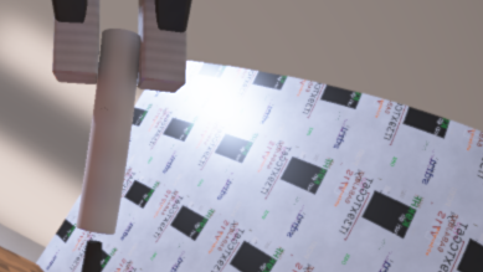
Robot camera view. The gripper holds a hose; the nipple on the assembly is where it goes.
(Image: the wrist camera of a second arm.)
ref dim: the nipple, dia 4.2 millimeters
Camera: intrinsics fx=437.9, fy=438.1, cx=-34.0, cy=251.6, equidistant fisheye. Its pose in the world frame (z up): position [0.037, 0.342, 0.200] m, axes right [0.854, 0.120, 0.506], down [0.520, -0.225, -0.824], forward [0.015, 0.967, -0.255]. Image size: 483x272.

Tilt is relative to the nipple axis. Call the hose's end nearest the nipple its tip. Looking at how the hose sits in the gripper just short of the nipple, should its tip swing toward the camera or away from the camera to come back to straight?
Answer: Its tip should swing 3° away from the camera.
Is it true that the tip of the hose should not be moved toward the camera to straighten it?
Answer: Yes
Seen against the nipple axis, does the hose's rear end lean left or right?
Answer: right
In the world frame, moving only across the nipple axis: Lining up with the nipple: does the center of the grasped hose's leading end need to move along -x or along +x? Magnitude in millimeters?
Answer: -x, 1.0 mm
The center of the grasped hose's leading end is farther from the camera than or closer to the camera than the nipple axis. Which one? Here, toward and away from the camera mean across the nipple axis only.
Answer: farther
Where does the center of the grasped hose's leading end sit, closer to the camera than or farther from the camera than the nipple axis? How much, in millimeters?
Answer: farther, 6.4 mm
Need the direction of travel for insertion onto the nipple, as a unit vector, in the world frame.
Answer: [0.46, 0.00, -0.89]
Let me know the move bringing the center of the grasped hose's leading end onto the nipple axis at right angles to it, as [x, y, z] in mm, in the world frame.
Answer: [-1.0, -6.3, -0.5]
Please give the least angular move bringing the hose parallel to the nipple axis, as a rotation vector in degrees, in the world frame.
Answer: [2, -4, 1]
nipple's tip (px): [94, 241]
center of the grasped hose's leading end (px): [95, 230]
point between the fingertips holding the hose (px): [118, 82]
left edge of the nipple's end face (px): [86, 240]
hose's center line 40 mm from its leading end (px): [120, 52]
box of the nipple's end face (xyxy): [86, 240, 102, 243]
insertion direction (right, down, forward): [-0.05, 0.97, 0.23]
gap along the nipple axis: 1.2 mm
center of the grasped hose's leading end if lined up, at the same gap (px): [95, 235]
